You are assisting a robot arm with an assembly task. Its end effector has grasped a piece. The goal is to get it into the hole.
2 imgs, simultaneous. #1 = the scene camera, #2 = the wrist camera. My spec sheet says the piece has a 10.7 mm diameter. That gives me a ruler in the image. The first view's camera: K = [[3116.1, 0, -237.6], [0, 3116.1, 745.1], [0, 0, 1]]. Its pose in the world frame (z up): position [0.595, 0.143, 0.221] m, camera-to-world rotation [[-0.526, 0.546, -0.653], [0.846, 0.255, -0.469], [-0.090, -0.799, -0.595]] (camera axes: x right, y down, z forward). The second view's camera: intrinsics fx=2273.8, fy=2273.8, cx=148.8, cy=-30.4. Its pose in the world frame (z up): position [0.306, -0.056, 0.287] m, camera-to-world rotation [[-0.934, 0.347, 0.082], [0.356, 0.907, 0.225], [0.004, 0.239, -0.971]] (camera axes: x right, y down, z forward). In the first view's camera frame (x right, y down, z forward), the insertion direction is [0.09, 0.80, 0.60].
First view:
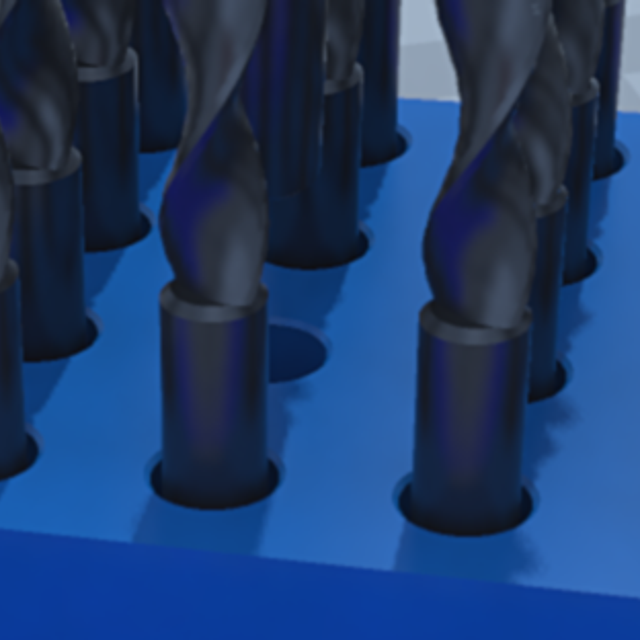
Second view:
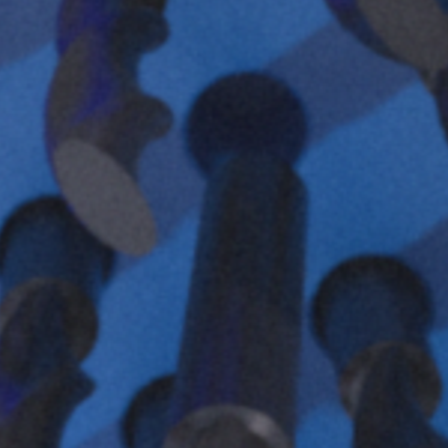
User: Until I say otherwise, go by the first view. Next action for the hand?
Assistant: Tilt the piece's rear end 9° away from the camera, pivoting on its leading end. Then slide it straight in.
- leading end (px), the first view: (267, 175)
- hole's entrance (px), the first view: (265, 349)
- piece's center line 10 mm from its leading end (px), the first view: (270, 95)
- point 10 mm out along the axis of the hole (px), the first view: (265, 267)
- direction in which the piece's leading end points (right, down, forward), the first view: [0.09, 0.69, 0.72]
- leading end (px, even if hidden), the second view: (256, 197)
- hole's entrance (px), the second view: (246, 132)
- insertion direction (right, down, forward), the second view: [0.00, -0.24, 0.97]
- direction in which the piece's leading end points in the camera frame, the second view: [0.09, -0.36, 0.93]
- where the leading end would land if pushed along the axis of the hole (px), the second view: (247, 133)
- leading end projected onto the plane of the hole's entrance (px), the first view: (266, 349)
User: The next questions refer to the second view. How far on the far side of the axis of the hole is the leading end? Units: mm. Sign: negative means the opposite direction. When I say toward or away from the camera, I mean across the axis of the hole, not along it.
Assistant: 0.1
